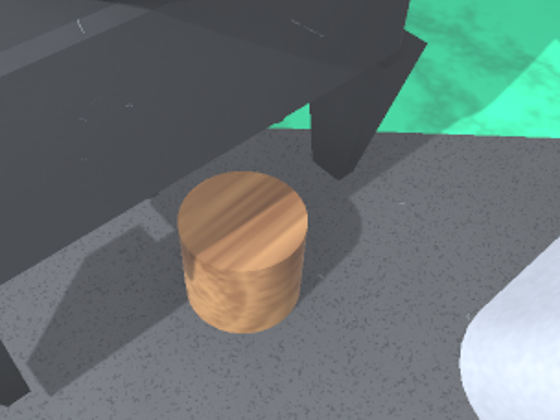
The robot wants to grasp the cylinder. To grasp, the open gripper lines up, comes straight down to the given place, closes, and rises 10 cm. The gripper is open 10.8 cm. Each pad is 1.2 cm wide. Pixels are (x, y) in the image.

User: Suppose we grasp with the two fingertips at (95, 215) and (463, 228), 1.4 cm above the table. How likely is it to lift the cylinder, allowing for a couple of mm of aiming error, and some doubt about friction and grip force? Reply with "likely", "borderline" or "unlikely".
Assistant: borderline
